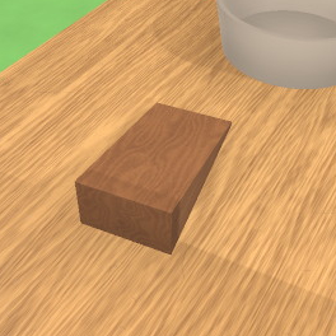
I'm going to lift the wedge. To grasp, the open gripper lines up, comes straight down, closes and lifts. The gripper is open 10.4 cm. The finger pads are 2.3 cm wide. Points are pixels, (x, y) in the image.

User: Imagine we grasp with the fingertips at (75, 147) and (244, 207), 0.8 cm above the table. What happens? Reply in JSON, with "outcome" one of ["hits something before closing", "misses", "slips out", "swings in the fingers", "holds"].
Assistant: {"outcome": "holds"}
